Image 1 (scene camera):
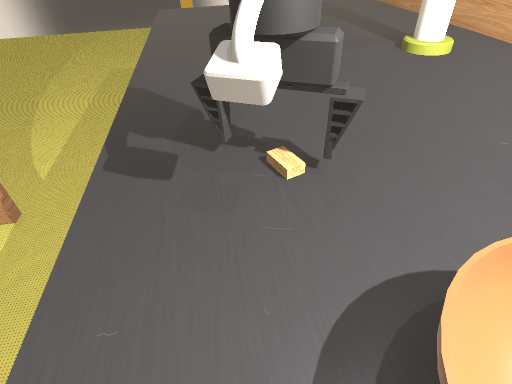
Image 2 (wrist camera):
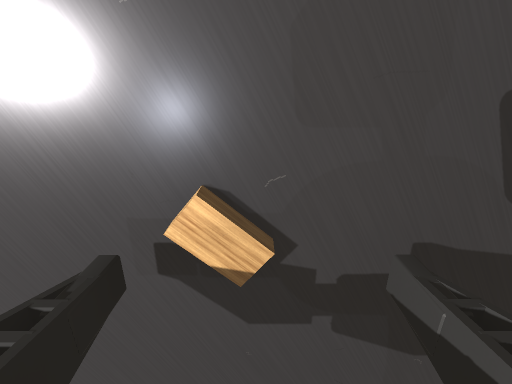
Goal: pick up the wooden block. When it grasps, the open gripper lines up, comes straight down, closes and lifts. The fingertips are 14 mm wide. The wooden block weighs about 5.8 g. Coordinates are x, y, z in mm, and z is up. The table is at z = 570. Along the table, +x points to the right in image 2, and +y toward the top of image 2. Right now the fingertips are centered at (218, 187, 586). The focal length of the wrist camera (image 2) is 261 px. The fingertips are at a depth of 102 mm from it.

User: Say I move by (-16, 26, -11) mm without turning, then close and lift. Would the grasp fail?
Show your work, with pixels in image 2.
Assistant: Open fingertips: (86, 200) and (346, 200)
Their height above the table: 5 mm
Way in: clear.
The fingers overlap it by 7 mm from their tips.
They meet a corner or a slope.
That's too steep for friction to hold.
Answer: Yes
